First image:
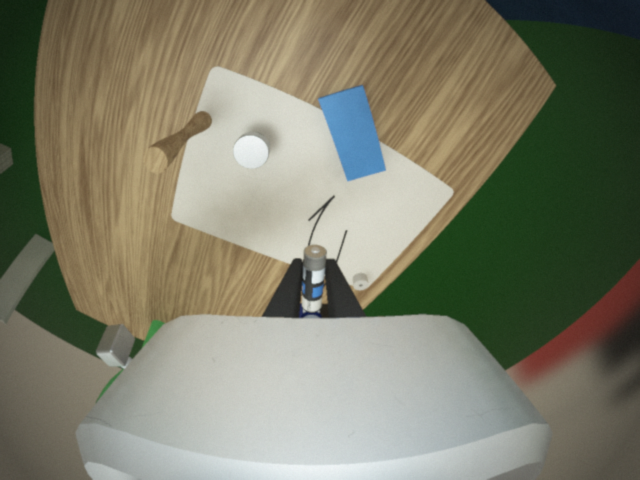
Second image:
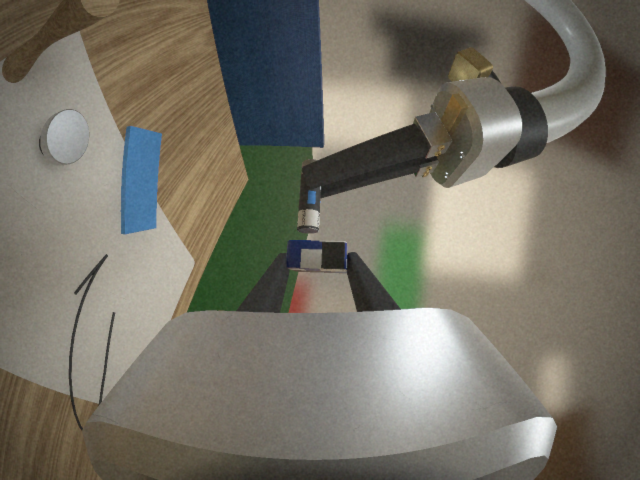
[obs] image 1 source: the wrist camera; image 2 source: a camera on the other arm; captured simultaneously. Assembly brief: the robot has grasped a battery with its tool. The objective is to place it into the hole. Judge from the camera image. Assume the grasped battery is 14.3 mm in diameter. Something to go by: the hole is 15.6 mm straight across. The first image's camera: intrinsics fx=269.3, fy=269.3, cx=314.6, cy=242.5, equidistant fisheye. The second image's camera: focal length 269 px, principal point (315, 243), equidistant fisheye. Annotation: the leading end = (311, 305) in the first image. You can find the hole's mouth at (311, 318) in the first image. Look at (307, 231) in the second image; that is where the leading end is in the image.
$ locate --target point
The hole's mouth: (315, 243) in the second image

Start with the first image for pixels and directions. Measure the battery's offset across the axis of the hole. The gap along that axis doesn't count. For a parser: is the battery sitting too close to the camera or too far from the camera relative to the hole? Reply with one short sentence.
It is too far from the camera.

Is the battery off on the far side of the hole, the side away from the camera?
Yes

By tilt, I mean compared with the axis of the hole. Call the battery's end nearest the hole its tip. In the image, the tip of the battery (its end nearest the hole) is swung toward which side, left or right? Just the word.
left

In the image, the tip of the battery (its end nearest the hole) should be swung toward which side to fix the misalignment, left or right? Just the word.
right
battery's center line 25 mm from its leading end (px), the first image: (313, 280)
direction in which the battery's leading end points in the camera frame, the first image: [-0.05, 0.82, 0.58]
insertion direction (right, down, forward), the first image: [0.00, 0.81, 0.58]
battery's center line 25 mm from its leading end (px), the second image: (310, 195)
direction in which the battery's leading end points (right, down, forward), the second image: [-0.05, 0.97, -0.22]
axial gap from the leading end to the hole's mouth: 8.4 mm
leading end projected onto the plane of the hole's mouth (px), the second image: (307, 243)
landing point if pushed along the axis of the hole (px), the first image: (311, 312)
